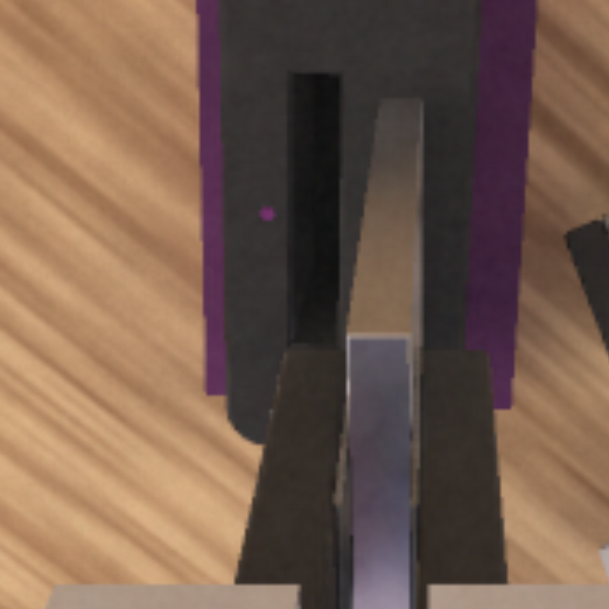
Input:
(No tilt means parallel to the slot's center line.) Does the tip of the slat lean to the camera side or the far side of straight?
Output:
It leans to the far side, by 2°.
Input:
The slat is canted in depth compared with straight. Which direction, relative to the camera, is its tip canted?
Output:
Away from the camera
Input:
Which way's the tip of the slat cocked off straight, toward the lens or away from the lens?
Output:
Away
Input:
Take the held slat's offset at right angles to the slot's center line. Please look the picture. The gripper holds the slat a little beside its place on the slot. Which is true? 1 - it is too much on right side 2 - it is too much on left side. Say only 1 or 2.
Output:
1
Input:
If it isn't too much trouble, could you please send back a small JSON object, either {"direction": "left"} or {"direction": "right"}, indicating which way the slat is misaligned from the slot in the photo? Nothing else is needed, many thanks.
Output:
{"direction": "right"}
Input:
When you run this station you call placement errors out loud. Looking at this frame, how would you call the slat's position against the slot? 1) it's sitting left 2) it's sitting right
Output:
2
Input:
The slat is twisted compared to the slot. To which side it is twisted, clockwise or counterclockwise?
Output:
Counterclockwise
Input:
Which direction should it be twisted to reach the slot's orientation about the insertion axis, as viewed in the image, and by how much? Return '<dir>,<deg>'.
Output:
clockwise,2
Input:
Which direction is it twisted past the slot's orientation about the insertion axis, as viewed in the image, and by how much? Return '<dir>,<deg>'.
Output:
counterclockwise,2
